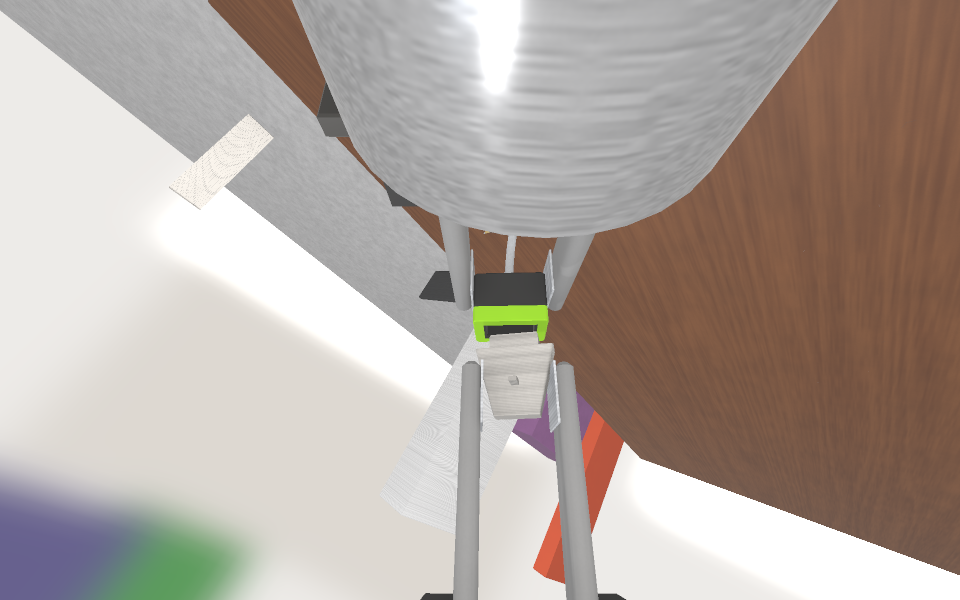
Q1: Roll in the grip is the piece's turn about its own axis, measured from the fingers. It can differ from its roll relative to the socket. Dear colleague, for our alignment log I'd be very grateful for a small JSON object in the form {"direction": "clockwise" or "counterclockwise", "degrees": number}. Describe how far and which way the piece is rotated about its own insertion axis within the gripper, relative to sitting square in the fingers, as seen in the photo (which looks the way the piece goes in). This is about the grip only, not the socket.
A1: {"direction": "counterclockwise", "degrees": 13}
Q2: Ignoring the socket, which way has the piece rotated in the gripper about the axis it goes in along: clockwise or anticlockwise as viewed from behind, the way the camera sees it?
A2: anticlockwise
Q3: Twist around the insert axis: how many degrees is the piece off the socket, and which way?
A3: 9°, counterclockwise
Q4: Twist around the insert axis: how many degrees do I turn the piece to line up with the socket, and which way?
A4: 9°, clockwise
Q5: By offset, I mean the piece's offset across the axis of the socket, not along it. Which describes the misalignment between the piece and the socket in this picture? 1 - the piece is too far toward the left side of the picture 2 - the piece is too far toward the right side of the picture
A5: 2
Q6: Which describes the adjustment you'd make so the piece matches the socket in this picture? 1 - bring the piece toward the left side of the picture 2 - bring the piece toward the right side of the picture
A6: 1
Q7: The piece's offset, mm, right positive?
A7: 2 mm
